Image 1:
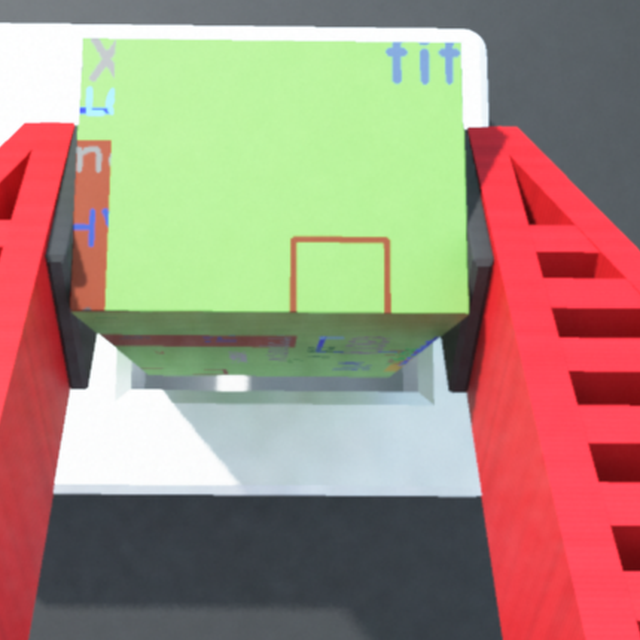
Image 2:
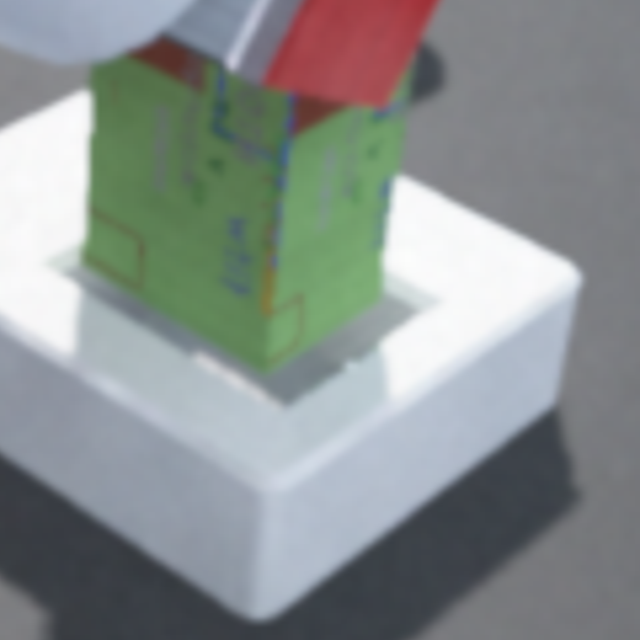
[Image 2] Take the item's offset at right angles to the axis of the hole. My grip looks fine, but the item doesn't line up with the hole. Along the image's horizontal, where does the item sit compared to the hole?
To the left of it.
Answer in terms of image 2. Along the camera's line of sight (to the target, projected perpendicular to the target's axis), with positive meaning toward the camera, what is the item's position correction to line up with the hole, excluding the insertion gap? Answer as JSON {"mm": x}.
{"mm": -0.8}
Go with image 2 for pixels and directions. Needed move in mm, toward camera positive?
-0.8 mm
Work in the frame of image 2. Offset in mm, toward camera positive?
0.8 mm
